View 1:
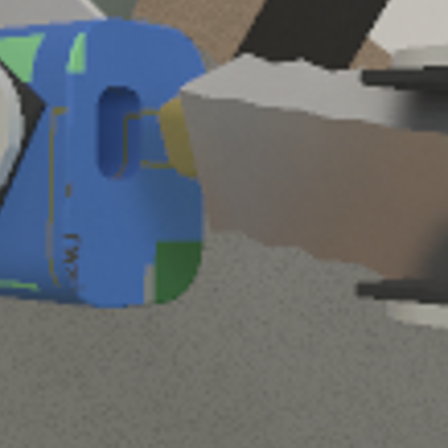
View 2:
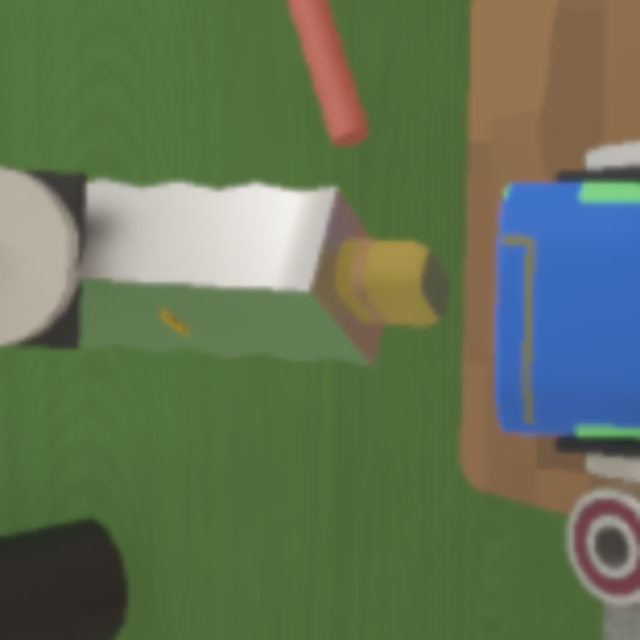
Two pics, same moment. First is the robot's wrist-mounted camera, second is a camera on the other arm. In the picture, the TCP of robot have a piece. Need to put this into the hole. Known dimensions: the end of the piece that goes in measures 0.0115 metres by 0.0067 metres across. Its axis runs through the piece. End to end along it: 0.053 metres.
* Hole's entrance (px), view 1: [119, 133]
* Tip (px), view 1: [178, 132]
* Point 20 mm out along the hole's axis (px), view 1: [225, 131]
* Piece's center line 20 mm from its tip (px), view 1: [287, 154]
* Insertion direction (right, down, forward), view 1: [-0.82, -0.01, 0.58]
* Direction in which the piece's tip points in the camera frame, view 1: [-0.79, -0.16, 0.59]
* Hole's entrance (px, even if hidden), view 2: [518, 268]
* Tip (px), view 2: [435, 285]
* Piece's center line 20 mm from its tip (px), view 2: [274, 277]
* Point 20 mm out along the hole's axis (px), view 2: [343, 264]
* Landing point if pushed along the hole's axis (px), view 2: [517, 287]
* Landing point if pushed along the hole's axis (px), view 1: [130, 132]

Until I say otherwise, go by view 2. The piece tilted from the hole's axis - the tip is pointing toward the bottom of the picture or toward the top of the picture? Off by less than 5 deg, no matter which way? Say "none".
none

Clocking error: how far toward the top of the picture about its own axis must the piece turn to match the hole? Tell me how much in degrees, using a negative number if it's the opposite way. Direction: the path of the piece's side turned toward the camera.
-26.4

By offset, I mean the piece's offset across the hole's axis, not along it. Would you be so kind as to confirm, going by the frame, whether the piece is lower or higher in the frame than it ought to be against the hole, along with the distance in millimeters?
Lower, 2 mm

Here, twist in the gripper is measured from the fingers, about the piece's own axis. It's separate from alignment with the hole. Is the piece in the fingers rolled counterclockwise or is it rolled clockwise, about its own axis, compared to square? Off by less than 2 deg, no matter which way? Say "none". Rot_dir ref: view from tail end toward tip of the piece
Counterclockwise

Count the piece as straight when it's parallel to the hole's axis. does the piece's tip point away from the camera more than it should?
no
